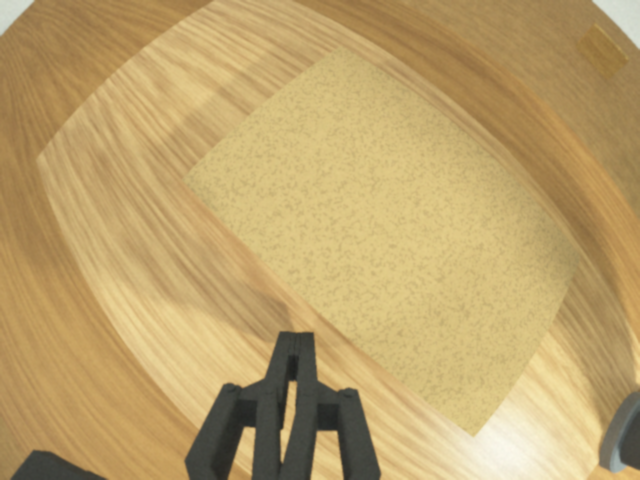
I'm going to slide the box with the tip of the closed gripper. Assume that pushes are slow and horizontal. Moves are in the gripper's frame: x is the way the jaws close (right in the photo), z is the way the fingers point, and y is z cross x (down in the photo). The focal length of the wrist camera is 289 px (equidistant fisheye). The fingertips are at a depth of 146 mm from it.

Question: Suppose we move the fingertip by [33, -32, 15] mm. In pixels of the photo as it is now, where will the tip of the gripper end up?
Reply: [358, 279]

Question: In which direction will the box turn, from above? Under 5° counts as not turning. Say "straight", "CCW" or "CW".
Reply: straight

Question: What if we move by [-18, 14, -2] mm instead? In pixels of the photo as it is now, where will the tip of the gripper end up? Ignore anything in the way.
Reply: [264, 366]

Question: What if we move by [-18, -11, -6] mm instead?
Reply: [260, 333]
